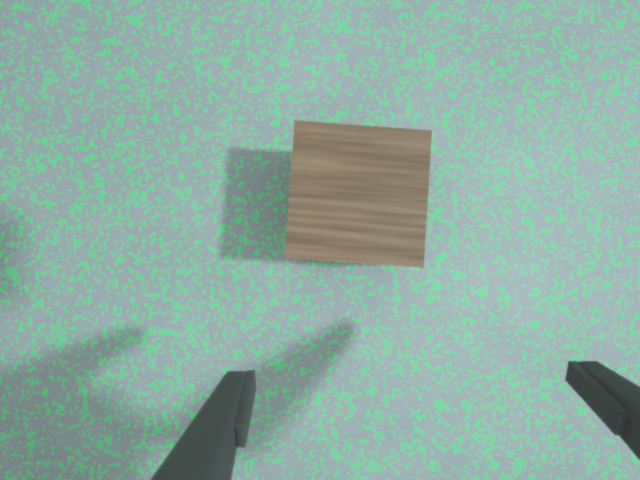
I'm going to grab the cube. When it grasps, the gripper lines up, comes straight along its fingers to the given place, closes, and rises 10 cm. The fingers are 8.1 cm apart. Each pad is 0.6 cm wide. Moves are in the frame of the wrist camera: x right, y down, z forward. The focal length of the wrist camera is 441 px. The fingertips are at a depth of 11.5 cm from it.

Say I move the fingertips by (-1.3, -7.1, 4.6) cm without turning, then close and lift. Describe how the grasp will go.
It's held firmly, and lifts cleanly.

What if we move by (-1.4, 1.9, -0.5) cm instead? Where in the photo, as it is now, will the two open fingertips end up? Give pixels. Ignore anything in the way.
(197, 463) and (522, 452)

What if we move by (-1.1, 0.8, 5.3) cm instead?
(246, 356) and (459, 350)

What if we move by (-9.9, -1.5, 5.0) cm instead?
(8, 295) and (227, 290)

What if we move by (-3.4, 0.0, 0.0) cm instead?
(125, 378) and (437, 369)

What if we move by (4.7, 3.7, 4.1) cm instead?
(405, 447) and (633, 440)

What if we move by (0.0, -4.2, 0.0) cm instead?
(255, 216) and (565, 209)

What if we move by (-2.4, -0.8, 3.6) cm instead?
(201, 322) and (438, 316)

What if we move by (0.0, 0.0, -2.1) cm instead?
(241, 409) and (618, 397)
